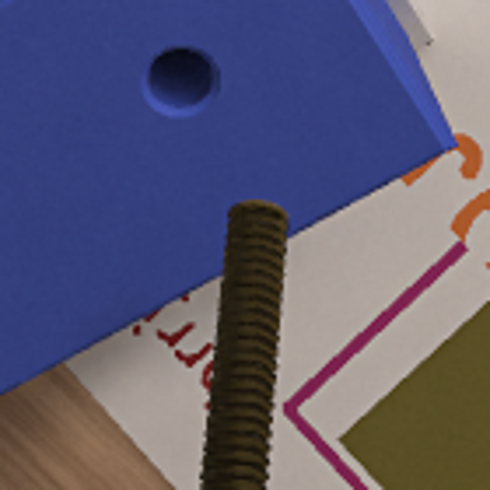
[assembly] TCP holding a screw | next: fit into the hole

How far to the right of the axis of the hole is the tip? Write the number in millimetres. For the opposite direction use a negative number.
6

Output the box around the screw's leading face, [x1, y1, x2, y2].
[228, 198, 288, 229]

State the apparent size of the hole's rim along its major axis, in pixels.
66 px

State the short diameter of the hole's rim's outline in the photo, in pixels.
59 px

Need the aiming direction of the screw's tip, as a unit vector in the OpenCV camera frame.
[0.15, -0.78, 0.61]

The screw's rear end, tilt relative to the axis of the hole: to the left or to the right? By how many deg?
Left, 13 deg

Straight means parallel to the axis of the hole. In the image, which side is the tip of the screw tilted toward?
Right

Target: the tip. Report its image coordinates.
(258,214)

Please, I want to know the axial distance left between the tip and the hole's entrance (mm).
21 mm

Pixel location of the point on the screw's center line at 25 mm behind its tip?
(235,466)

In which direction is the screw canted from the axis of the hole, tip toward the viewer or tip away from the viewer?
Toward

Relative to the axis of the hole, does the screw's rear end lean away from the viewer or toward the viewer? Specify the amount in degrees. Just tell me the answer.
Away, 28 deg

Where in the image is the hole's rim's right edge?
(213,76)

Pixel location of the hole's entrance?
(180,81)

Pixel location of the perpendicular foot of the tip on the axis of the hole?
(193,181)

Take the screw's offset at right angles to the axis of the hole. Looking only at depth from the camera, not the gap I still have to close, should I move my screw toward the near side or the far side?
Toward the near side.

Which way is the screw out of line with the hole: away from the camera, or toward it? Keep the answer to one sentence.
It is out of line away from the camera.
